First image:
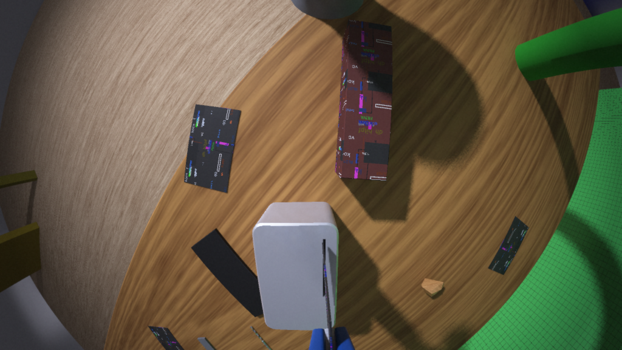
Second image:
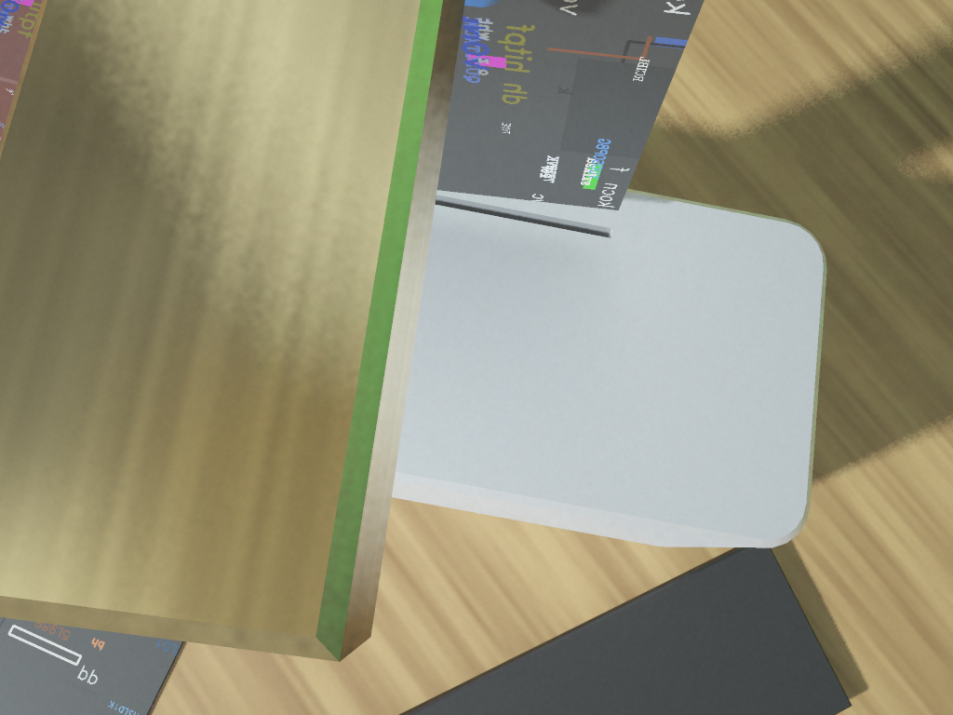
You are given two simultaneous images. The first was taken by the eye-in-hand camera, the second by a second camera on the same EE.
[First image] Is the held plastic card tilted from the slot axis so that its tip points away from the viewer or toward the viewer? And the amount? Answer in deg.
away, 4 degrees
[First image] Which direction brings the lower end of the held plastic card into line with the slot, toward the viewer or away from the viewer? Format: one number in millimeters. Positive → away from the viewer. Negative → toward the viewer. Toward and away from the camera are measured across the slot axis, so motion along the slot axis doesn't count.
0.1
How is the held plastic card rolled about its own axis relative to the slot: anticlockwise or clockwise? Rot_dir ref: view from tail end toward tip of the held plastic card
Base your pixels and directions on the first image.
anticlockwise
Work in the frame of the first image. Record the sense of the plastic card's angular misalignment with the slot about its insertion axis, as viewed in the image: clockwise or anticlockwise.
anticlockwise
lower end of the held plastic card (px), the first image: (324, 274)
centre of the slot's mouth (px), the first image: (324, 270)
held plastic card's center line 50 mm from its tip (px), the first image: (328, 315)
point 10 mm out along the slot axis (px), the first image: (324, 277)
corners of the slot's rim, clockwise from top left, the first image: (322, 239), (325, 239), (325, 296), (322, 296)
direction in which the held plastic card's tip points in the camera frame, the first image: [0.01, -0.07, 1.00]
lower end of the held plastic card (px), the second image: (475, 192)
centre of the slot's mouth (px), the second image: (474, 207)
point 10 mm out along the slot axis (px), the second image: (477, 184)
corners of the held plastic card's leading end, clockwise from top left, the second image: (342, 175), (611, 205), (610, 210), (341, 179)
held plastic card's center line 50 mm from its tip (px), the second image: (473, 19)
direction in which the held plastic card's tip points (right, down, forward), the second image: [0.00, 0.25, 0.97]
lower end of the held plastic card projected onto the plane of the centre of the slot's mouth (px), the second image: (473, 206)
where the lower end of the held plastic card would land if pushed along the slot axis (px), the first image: (324, 270)
